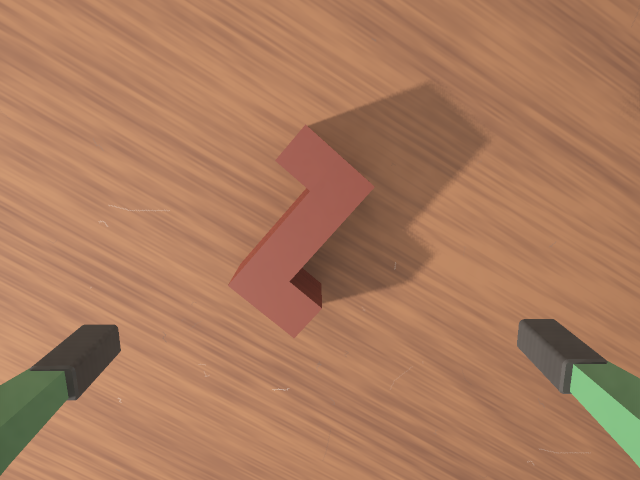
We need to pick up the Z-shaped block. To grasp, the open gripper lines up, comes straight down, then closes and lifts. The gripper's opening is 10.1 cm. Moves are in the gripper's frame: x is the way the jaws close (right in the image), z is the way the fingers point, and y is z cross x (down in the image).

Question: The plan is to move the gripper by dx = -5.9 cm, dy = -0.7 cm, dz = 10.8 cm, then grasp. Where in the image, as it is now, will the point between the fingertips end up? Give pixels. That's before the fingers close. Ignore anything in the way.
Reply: (195, 226)

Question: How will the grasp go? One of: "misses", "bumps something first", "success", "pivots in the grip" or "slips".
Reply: bumps something first
